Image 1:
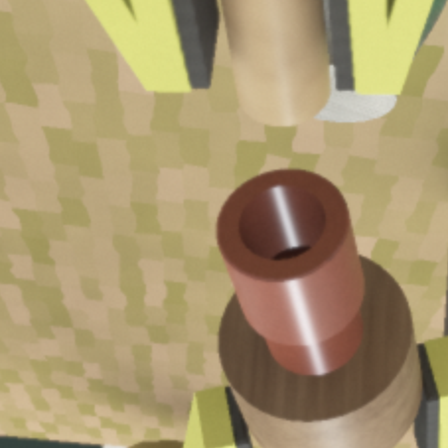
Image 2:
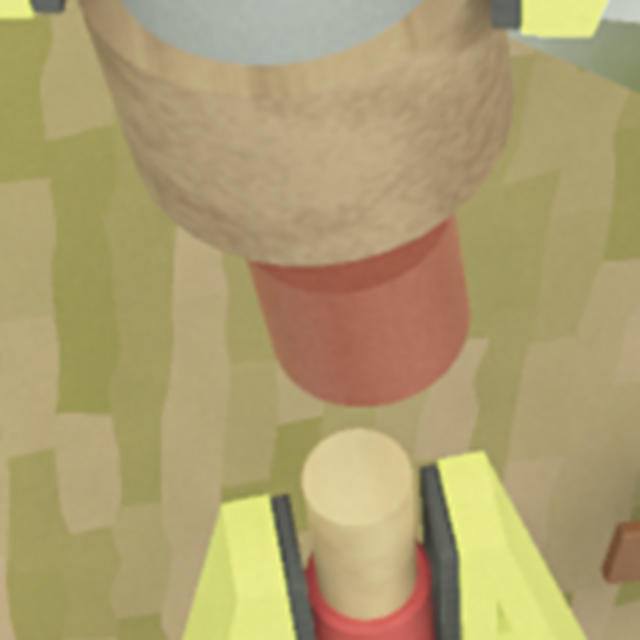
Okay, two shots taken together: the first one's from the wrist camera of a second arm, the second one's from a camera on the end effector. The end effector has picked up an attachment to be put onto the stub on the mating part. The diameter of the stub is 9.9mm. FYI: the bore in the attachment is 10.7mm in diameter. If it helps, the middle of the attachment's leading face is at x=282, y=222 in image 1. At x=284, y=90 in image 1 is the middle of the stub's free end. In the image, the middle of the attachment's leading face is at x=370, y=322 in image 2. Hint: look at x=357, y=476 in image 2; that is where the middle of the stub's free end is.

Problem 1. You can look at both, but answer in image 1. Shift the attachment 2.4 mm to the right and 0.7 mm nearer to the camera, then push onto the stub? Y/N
No. Swing the attachment's back end 4 deg to the left, pivoting on its leading end. Then make that move, and push it straight on.
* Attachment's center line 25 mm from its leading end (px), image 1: x=311, y=319
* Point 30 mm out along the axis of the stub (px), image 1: x=305, y=244
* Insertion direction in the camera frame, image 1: [0.02, -0.58, -0.82]
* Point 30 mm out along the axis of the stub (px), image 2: x=338, y=301
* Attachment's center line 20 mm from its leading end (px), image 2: x=338, y=177
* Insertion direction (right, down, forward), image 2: [-0.04, 0.57, 0.82]
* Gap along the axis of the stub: 25.5 mm
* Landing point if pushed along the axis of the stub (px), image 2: x=383, y=469
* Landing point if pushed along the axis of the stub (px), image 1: x=261, y=88
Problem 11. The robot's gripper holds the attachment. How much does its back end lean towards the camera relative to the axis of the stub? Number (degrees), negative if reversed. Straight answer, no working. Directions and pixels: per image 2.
-1
